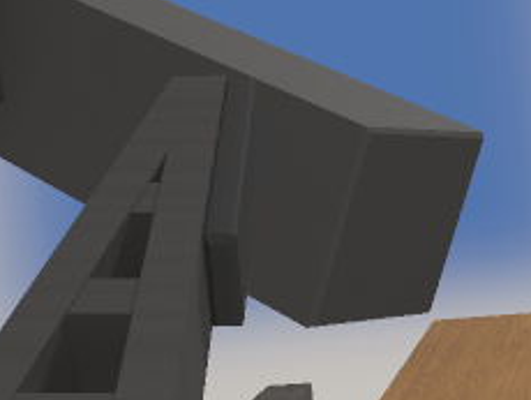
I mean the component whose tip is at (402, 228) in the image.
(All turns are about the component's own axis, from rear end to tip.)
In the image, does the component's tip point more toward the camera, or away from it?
Toward

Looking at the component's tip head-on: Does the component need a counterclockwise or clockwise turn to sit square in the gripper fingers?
Counterclockwise
